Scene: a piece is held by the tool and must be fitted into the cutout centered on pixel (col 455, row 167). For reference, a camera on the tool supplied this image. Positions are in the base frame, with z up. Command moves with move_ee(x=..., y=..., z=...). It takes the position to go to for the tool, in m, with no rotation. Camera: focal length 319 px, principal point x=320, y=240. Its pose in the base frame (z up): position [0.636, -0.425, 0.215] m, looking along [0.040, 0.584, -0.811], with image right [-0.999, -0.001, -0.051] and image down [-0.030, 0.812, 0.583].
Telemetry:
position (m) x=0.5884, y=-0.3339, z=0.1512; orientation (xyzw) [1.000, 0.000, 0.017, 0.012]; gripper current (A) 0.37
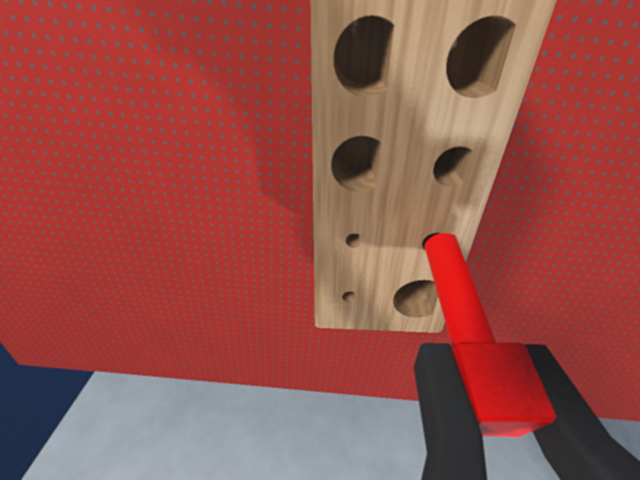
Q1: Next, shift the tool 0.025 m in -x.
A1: move_ee(x=0.5634, y=-0.3339, z=0.1512)
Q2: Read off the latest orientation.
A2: [1.000, 0.000, 0.017, 0.012]
